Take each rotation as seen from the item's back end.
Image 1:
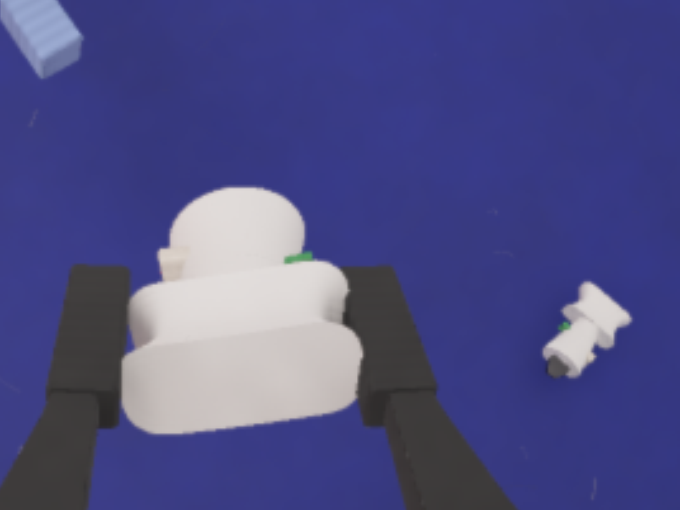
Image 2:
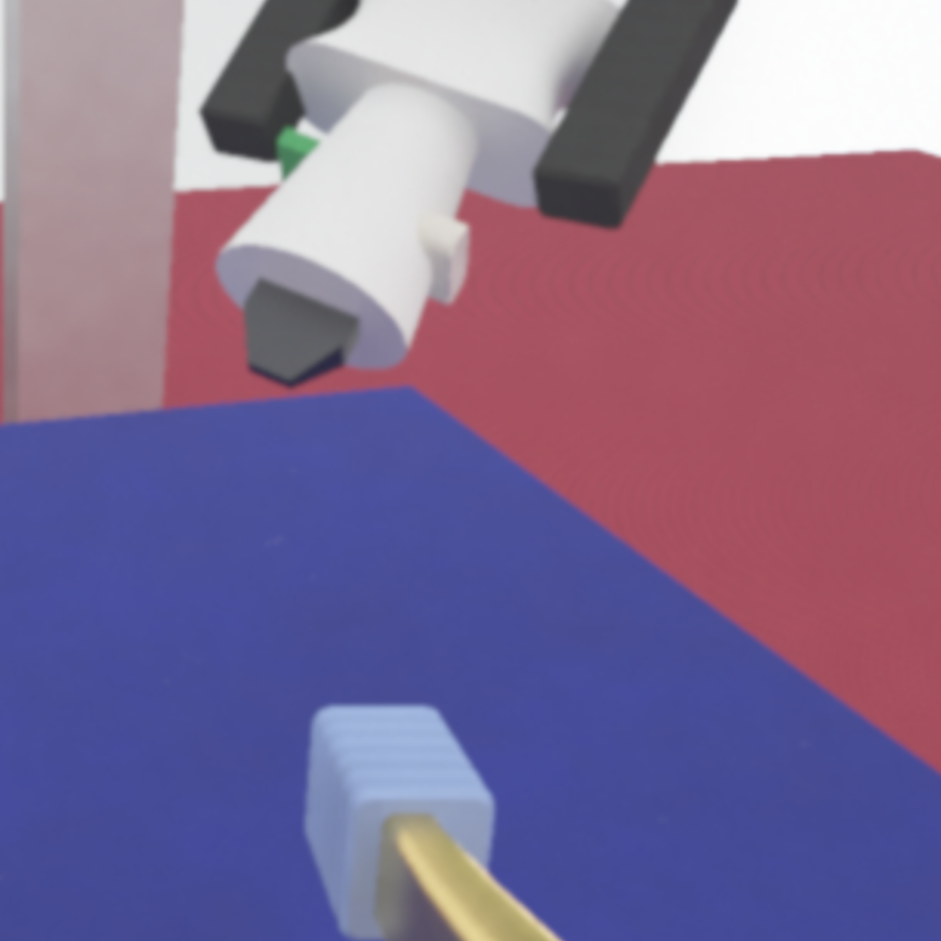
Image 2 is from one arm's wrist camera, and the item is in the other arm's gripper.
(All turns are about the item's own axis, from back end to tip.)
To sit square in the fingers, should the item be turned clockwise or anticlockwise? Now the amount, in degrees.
Clockwise, 12 deg
